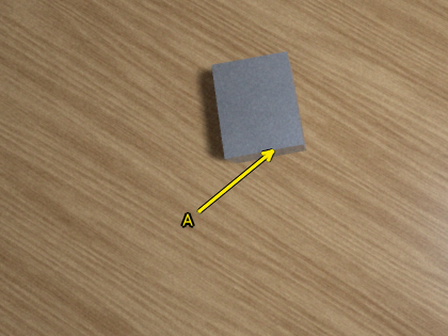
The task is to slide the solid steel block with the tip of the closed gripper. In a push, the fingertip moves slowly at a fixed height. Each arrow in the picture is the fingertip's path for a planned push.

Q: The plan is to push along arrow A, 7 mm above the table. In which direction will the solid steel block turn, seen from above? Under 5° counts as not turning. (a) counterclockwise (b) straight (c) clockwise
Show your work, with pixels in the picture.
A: The push goes from (199, 211) to (272, 151).
In the picture, it goes mostly right.
The center of mass is at (260, 109).
The push's line passes below the center of mass.
Pushing right, below the center of mass, turns it counterclockwise.
Answer: a
